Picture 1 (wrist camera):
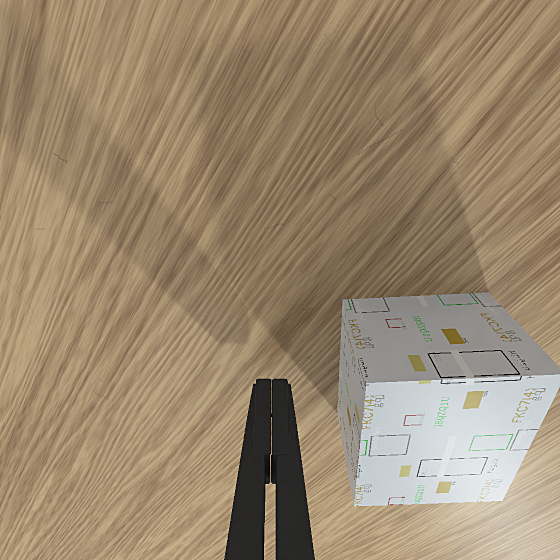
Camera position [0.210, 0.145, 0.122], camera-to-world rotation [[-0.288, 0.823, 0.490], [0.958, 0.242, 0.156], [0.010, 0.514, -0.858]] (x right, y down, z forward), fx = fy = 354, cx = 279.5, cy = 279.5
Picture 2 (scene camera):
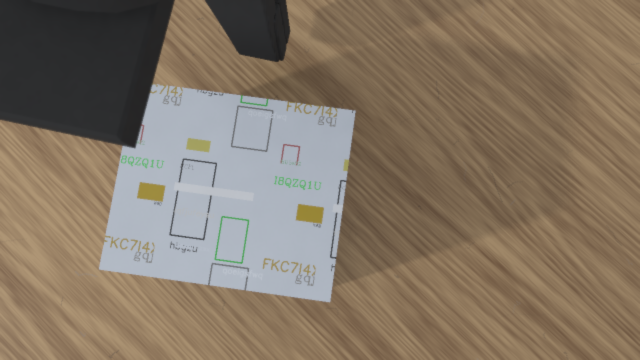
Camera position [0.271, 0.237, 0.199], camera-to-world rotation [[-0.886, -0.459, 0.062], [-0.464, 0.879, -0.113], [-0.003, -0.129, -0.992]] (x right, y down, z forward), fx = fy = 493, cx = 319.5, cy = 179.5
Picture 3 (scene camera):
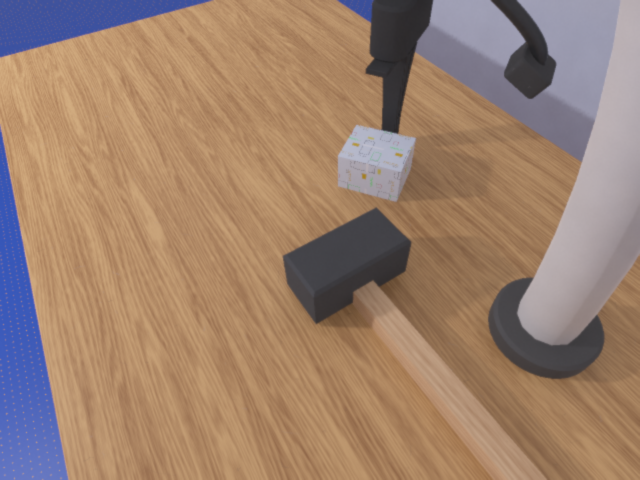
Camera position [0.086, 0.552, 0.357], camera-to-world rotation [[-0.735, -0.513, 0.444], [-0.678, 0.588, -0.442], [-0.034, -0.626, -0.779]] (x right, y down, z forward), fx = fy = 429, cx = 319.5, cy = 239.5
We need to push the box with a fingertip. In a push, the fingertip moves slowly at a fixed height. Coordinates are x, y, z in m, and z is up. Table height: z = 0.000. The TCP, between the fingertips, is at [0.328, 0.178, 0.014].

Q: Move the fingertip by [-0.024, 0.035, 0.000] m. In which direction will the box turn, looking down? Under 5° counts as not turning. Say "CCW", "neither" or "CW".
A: CW
